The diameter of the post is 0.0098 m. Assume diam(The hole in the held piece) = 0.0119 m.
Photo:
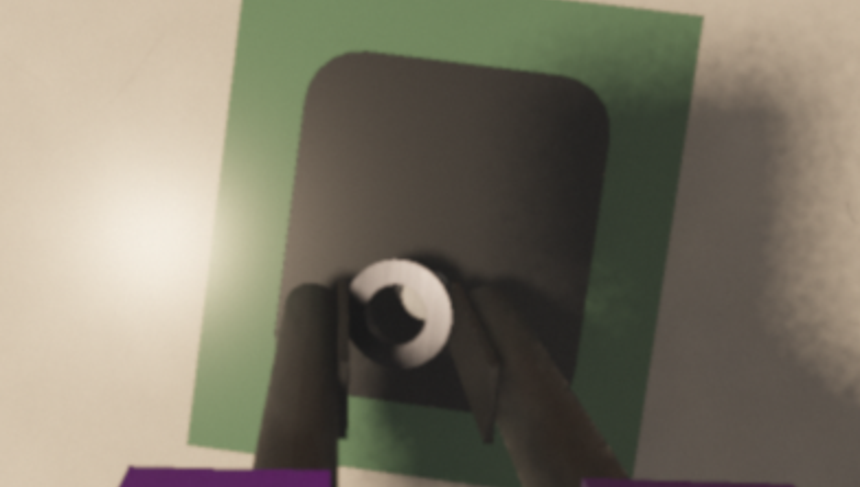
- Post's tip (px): [427, 294]
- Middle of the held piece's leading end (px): [401, 311]
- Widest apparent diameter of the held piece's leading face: 105 px
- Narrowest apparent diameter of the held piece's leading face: 101 px
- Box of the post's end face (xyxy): [402, 270, 451, 318]
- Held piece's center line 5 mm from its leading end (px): [396, 314]
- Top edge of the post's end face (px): [427, 270]
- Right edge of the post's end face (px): [451, 294]
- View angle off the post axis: 9 deg
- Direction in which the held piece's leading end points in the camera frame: [0.30, -0.05, 0.95]
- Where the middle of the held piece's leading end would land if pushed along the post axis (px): [399, 308]
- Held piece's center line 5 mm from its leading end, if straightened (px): [403, 314]
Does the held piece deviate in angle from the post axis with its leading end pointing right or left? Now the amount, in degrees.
16 deg right
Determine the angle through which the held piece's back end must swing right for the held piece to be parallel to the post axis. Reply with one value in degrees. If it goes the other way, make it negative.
16
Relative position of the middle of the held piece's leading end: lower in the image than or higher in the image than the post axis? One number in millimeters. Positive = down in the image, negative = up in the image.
2.8
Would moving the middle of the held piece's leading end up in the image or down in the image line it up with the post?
Up
